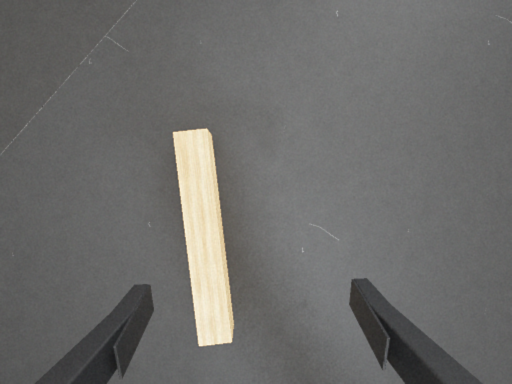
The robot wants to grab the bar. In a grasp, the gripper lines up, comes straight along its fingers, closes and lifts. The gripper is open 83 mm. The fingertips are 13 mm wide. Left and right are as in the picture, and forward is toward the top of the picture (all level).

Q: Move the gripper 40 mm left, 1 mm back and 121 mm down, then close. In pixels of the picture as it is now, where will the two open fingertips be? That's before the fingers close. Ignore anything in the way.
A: (154, 241) and (252, 238)

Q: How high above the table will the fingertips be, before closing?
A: 24 mm

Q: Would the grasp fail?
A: No.
